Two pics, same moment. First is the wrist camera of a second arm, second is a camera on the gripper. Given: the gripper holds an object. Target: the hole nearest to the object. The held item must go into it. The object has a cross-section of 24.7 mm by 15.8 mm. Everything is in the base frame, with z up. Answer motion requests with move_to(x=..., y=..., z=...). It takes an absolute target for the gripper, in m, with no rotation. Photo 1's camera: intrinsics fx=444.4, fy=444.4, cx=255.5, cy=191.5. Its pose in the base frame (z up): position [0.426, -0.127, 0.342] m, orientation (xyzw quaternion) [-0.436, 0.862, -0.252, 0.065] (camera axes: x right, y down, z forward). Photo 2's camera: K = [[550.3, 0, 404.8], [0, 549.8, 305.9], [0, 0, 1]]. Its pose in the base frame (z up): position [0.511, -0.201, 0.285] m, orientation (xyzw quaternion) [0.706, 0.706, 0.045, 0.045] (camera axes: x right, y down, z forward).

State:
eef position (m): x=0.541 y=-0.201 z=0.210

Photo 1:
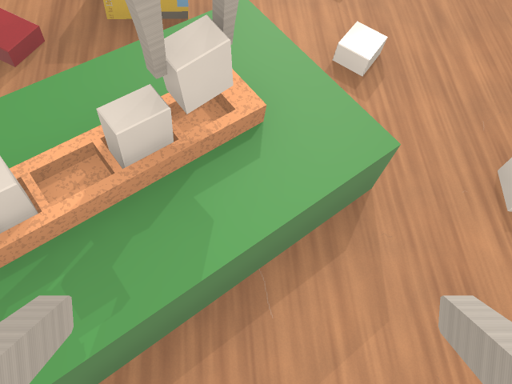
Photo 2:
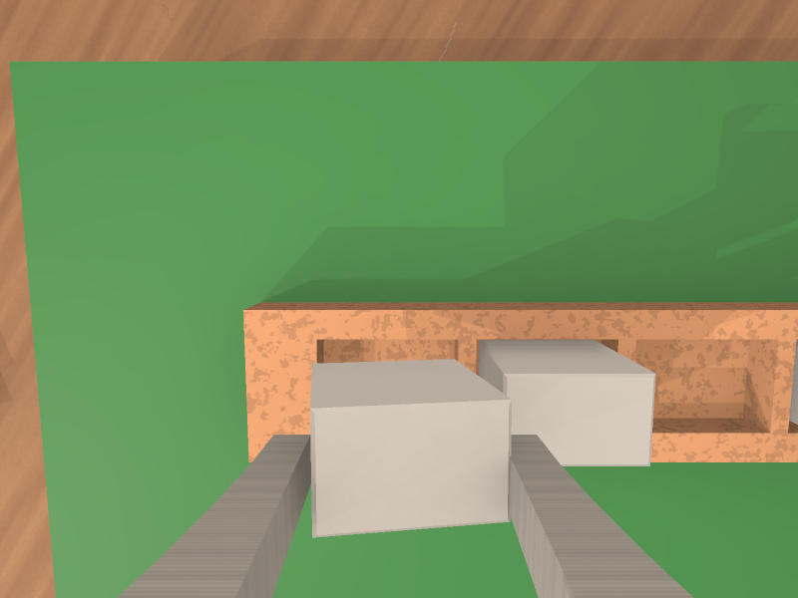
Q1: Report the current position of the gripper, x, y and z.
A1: x=0.541 y=-0.201 z=0.210
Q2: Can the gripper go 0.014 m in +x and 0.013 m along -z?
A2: move_to(x=0.555, y=-0.201, z=0.197)
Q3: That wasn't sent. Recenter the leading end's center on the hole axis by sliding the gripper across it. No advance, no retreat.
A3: move_to(x=0.542, y=-0.201, z=0.210)
